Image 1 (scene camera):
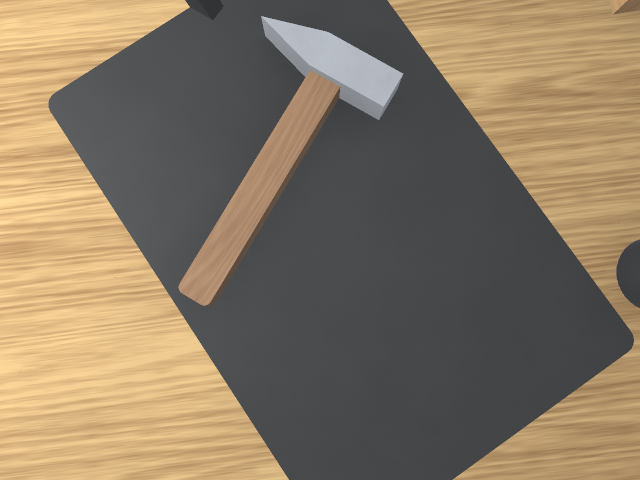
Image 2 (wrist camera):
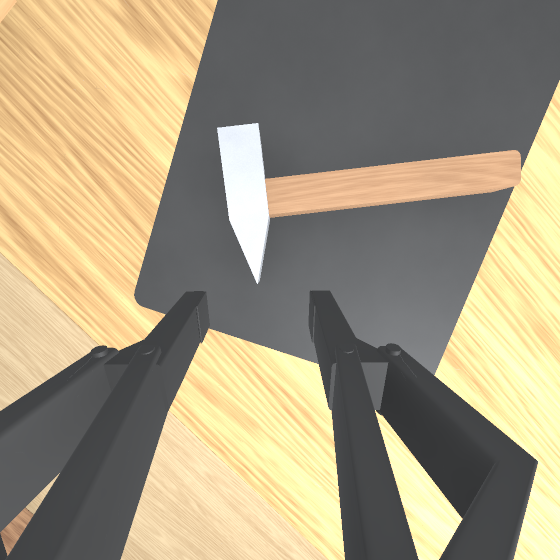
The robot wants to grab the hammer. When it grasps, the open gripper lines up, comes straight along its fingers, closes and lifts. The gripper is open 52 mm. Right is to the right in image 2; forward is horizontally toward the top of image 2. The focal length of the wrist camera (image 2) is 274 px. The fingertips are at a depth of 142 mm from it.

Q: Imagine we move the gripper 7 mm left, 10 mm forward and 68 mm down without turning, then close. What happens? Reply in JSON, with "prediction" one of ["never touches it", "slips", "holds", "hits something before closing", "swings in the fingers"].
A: {"prediction": "swings in the fingers"}

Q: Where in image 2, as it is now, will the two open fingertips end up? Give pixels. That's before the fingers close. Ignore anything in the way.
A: (220, 275) and (289, 275)

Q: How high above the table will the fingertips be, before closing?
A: 13 mm
